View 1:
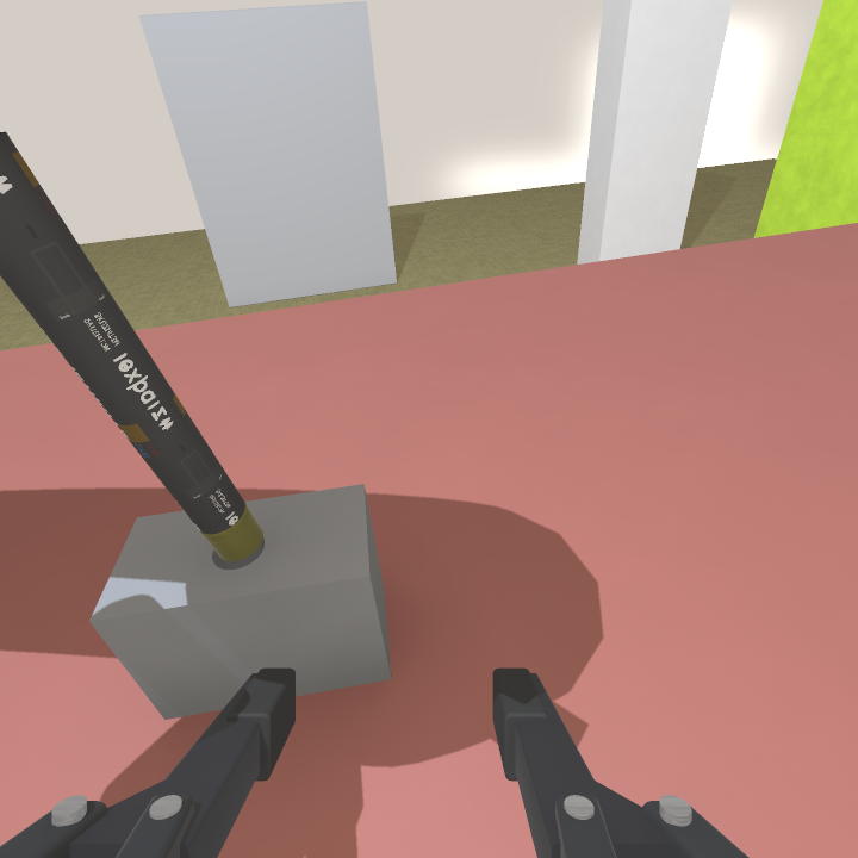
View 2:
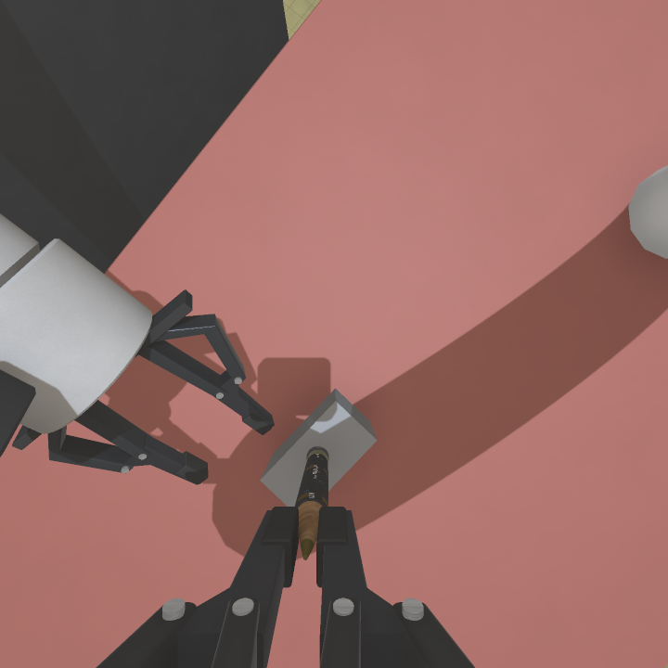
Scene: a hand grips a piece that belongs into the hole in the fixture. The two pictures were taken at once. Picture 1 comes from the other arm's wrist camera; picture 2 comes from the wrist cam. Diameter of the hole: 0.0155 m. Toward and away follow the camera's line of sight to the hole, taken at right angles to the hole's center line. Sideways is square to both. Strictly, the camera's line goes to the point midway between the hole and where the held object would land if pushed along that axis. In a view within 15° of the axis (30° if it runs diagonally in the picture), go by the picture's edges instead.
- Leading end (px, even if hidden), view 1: [242, 543]
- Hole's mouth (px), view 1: [238, 549]
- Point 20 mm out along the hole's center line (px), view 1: [218, 500]
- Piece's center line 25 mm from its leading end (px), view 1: [203, 489]
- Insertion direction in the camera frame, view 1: [0.07, 0.81, 0.58]
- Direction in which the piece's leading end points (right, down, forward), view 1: [0.18, 0.74, 0.65]
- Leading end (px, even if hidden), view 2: [317, 460]
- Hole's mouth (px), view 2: [317, 457]
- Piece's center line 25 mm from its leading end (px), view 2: [316, 468]
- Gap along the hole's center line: 1.1 mm
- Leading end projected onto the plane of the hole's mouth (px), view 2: [317, 459]
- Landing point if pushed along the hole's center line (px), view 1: [243, 545]
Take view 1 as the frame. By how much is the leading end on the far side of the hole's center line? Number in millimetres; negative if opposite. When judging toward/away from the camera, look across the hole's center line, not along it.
0.6
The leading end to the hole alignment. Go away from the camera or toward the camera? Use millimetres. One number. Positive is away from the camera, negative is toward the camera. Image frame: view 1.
-0.6
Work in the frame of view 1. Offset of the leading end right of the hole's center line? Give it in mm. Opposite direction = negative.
1.5
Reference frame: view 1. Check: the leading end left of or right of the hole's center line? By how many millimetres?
1.5 mm right
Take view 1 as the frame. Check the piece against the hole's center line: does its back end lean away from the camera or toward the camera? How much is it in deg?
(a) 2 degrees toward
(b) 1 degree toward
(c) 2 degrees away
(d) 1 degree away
a
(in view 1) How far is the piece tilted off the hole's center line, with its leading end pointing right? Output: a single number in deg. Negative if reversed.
9
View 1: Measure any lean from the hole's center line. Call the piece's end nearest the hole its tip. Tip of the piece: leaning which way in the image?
Right
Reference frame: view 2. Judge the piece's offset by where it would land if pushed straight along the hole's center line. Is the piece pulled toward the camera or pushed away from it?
pushed
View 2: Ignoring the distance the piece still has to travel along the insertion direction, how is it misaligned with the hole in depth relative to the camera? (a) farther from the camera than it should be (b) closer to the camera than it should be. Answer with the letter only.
a
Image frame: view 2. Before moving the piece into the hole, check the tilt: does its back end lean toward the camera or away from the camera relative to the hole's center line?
Toward
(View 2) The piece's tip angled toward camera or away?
away
